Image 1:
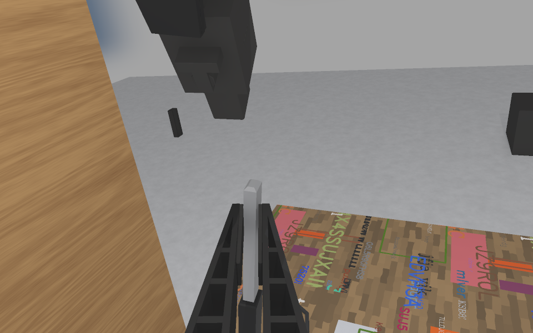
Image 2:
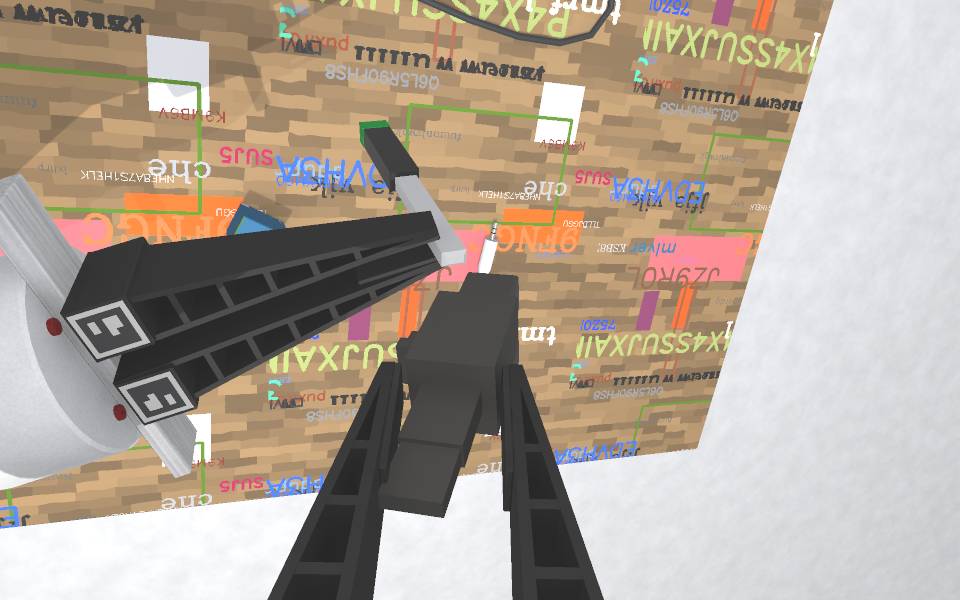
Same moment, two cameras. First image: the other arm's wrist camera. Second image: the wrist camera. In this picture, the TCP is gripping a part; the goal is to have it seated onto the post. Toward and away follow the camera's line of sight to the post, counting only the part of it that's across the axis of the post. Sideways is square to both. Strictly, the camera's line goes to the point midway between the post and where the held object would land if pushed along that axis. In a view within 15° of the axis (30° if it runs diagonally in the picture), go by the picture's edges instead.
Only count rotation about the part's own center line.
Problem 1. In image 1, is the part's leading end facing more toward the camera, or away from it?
away
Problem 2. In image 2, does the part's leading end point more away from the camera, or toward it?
away
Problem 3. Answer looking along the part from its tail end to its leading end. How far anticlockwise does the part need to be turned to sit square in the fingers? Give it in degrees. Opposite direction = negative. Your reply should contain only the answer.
-4
